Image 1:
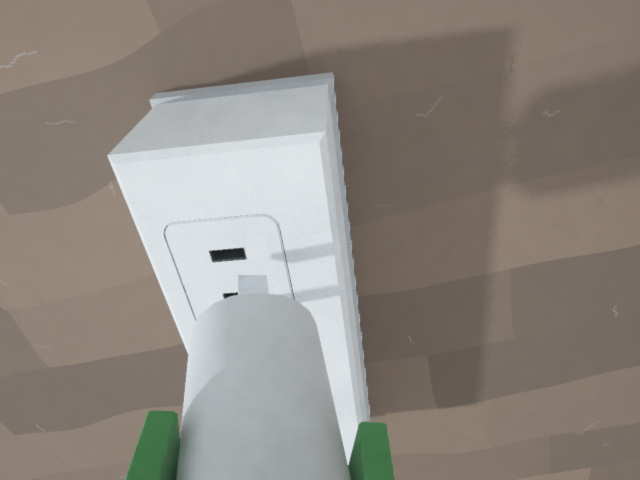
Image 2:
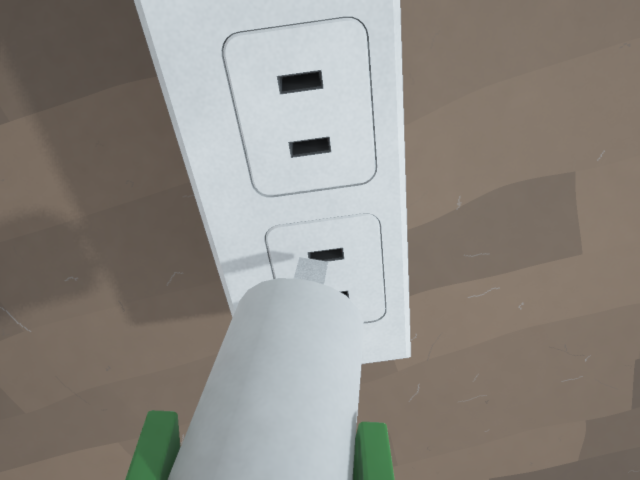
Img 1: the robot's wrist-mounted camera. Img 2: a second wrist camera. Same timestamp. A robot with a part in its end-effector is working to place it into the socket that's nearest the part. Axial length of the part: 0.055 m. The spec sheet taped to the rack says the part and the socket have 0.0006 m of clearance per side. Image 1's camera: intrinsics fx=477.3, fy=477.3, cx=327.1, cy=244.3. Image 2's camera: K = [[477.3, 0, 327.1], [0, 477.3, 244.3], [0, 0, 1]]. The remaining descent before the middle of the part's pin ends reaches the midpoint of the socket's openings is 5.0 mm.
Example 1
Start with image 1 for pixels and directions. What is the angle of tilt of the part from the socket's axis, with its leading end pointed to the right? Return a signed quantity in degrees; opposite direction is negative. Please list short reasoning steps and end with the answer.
Leading end at x=251, y=299
30 mm back along its center line: x=257, y=406
If it were straight, that would be at x=226, y=411
The difference has a component of 28.6 px to the right
At about 5.68 px/mm, that's 28.6 / 5.68 = 5.0 mm
Its rear end leans asin(5.0 / 30) = 10° that way, so its leading end points to the left
Answer: -10
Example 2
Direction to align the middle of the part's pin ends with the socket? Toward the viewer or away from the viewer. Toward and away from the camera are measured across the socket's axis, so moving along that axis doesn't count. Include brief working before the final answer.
Image 1: leading end at x=251, y=299, socket at x=234, y=276
Image 2: leading end at x=310, y=283, socket at x=329, y=277
Let g be the gap along the axis, d the offset away from image 1's camera, and s the offset to the right in image 1
s ≈ 5.0 mm
In image 1 it looks 3.9 mm out along the axis: 0.64 g + 0.77 d - 0.03 s = 3.9
In image 2 it looks 0.8 mm out along the axis: 0.61 g - 0.73 d - 0.29 s = 0.8
Solving: g = 5.0 mm, d = 1.1 mm
Answer: Toward
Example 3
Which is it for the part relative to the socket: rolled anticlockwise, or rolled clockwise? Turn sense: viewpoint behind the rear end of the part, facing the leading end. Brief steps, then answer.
Across its leading end, its midline runs from x=237, y=299 to x=265, y=299
Matched to the socket, that would run from x=237, y=302 to x=264, y=296
So it's rolled about 14° clockwise
Answer: Clockwise
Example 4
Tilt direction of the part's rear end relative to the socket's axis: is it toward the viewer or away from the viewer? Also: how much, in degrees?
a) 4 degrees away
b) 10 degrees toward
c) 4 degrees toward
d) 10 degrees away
c
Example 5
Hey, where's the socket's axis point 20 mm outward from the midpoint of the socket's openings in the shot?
x=216, y=338
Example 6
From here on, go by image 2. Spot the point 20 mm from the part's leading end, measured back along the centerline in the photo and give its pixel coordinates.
x=295, y=350
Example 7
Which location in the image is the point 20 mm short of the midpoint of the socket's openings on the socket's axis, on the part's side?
x=336, y=338
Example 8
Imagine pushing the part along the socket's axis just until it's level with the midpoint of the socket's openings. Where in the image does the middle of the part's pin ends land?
x=310, y=269
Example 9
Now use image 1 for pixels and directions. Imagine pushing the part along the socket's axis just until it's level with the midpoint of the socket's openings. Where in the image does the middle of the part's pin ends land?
x=254, y=285
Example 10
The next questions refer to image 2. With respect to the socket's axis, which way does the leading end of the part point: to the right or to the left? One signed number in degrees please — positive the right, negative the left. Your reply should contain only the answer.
11
